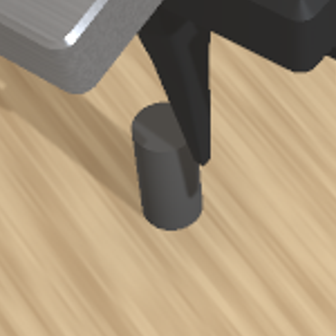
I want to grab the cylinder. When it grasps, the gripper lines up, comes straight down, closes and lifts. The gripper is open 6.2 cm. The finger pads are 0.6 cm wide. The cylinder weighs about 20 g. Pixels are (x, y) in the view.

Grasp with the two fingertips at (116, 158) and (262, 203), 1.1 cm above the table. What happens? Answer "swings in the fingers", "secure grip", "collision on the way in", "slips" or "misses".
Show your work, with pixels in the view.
Way in: clear.
The fingers overlap it by 3.8 cm from their tips.
Width at the pads: 2.3 cm
Once gripped, the pads press on it about 10° from head-on.
Weight: about 20 g
Center of mass: (168, 167), 0.6 cm horizontally from the middle of where it's gripped
The pads can hold that.
Answer: secure grip
